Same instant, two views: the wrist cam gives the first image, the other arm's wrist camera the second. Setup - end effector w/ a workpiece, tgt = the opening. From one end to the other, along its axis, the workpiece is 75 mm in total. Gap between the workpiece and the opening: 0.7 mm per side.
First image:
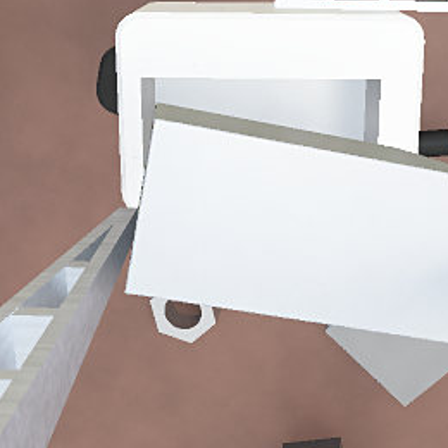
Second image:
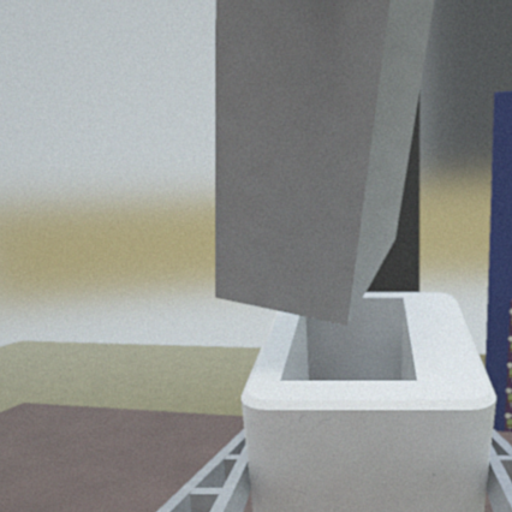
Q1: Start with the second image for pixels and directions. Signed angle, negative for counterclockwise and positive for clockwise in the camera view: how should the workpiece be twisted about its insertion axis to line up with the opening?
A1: -11°
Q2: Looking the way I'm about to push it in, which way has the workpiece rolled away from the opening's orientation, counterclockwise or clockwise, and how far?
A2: Clockwise, 11°.
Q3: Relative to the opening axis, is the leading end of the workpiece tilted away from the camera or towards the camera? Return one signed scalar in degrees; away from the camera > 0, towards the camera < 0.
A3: 7
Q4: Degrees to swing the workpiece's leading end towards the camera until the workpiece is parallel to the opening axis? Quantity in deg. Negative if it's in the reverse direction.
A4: 7
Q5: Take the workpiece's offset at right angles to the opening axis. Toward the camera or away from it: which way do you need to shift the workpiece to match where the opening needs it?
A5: Away
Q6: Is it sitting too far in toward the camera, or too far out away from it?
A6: Too far in toward the camera
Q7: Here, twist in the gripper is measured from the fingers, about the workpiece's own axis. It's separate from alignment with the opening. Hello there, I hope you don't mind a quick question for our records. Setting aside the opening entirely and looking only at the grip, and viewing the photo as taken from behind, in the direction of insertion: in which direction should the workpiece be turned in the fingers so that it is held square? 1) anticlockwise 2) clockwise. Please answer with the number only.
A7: 1
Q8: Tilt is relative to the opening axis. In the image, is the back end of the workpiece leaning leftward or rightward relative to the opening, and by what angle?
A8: Rightward, 8°
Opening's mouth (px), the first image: (260, 135)
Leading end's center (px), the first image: (268, 182)
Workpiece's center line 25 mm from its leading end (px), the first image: (282, 196)
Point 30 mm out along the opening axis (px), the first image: (261, 163)
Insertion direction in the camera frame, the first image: [-0.02, -0.31, 0.95]
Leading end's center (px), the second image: (318, 264)
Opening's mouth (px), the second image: (351, 332)
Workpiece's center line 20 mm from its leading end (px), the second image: (326, 177)
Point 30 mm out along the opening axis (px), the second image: (350, 208)
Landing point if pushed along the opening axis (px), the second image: (321, 334)
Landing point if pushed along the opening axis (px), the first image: (267, 164)
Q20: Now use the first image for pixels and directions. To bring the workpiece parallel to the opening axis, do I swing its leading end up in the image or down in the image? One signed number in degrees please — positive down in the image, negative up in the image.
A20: -8
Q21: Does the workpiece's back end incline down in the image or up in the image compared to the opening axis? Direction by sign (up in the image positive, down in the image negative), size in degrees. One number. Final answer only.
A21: 8
